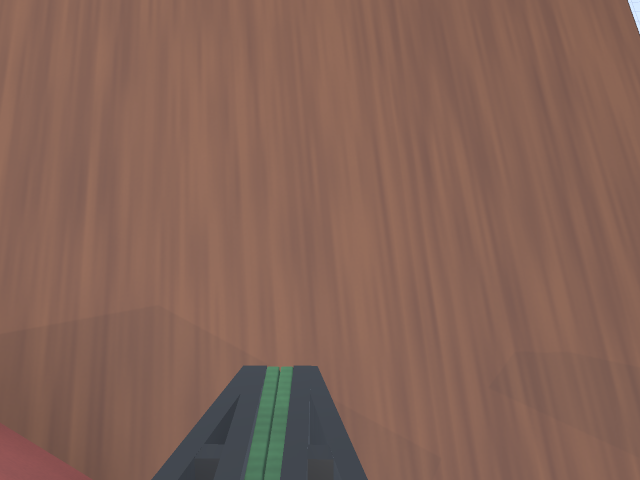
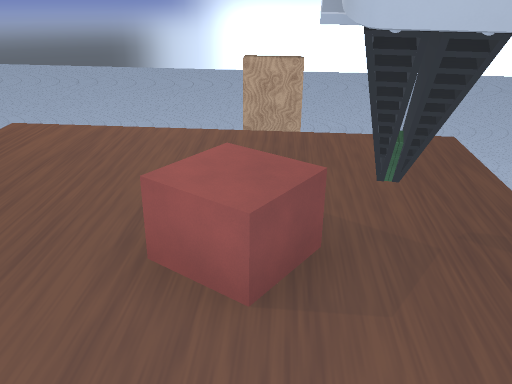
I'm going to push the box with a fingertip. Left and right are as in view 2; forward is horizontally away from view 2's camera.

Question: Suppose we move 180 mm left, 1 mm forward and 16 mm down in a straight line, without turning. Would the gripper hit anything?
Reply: Yes
